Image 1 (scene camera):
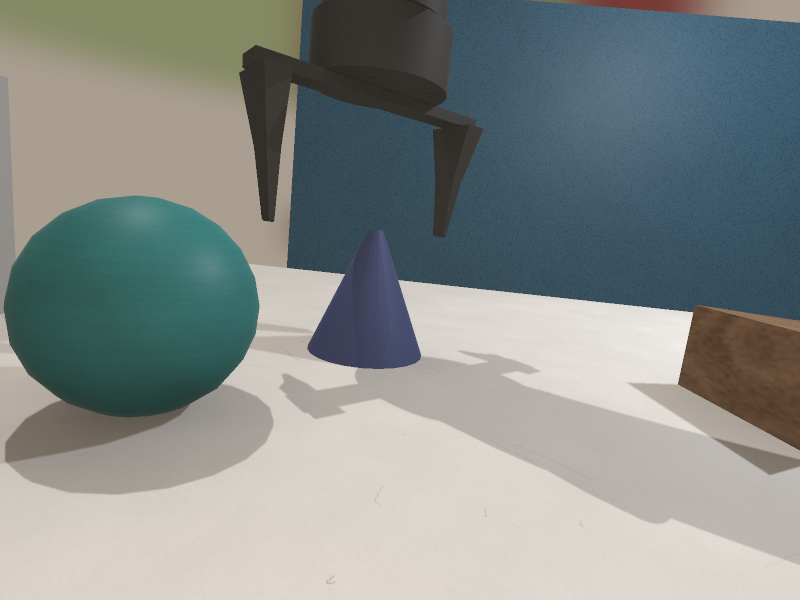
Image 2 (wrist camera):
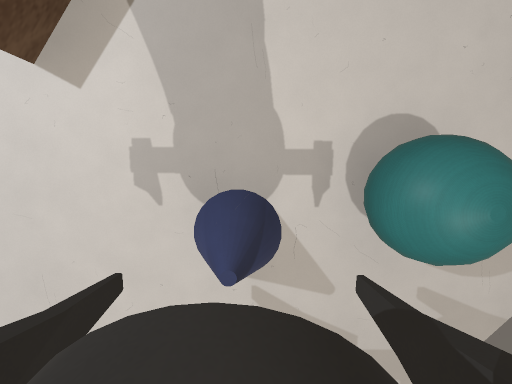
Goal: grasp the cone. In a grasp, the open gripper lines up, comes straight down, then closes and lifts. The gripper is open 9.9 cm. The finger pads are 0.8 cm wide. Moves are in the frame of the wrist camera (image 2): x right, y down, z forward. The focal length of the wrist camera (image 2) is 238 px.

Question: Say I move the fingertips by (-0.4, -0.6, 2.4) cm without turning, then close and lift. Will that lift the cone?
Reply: Yes

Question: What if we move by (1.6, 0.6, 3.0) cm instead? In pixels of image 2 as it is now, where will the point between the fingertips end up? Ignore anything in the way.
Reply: (272, 272)

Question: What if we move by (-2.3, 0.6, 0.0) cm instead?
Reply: (185, 296)

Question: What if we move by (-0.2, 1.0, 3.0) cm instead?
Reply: (240, 279)
